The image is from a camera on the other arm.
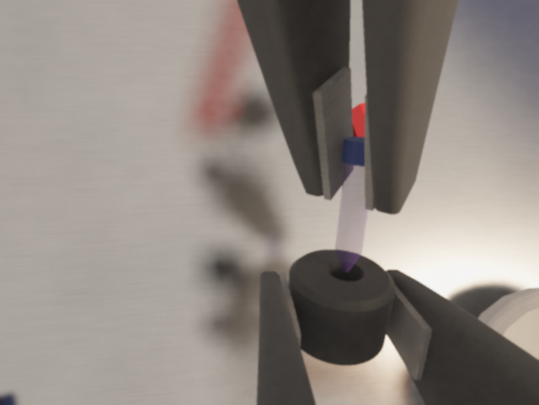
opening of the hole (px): [345, 270]
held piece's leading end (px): [345, 270]
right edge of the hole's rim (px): [364, 274]
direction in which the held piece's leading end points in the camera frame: [-0.03, 0.94, 0.35]
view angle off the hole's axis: 59 degrees
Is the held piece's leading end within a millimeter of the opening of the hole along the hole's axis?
yes
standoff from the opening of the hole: 0.2 mm
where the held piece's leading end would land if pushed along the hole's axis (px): [345, 270]
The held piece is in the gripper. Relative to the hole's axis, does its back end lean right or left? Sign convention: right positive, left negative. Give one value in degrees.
0
